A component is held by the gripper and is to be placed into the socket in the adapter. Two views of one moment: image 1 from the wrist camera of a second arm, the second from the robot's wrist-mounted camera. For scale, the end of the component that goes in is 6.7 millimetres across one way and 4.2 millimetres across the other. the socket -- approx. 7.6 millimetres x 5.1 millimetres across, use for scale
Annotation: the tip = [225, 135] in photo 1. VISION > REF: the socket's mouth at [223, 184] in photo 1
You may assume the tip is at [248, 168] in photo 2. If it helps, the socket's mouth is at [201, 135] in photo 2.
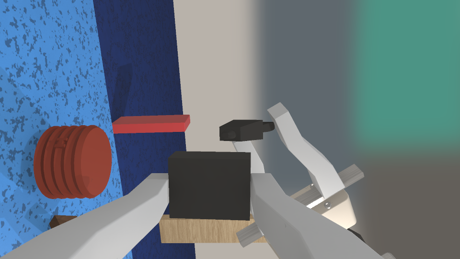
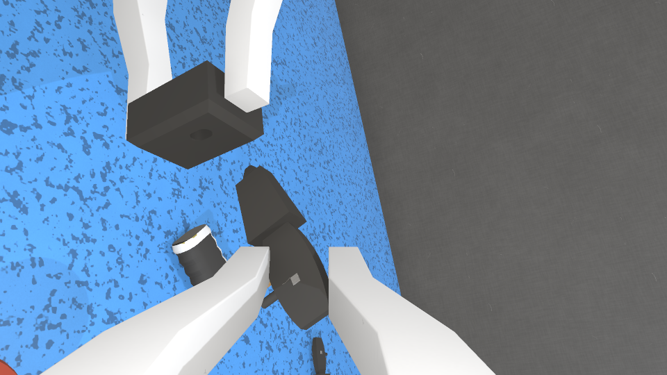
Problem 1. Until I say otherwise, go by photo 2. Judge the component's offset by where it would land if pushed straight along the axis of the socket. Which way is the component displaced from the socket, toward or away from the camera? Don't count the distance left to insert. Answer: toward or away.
away

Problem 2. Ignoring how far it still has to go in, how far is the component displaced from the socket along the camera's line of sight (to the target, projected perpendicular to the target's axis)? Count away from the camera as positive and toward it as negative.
+16.8 mm
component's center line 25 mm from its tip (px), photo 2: [274, 224]

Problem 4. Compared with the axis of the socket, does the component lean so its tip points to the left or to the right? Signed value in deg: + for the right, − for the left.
-15

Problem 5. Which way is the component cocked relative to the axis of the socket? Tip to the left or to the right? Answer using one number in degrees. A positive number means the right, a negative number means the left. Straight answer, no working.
-15

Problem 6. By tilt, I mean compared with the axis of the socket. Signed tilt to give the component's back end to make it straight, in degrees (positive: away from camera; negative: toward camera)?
+15°

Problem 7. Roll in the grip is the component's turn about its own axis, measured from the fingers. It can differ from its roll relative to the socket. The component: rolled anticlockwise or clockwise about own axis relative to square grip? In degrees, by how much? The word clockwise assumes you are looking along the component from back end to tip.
32 degrees anticlockwise
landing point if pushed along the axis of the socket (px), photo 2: [248, 159]
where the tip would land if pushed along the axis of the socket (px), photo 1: [224, 136]
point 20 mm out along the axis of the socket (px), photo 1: [227, 172]

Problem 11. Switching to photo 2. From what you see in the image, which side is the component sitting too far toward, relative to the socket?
The right

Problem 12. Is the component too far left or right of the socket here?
right
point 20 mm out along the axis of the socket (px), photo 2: [202, 194]
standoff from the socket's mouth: 3.4 mm
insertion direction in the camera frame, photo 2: [-0.14, -0.90, 0.41]
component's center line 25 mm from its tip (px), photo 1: [246, 129]

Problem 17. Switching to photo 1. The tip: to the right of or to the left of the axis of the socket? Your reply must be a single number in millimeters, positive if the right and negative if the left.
0.4
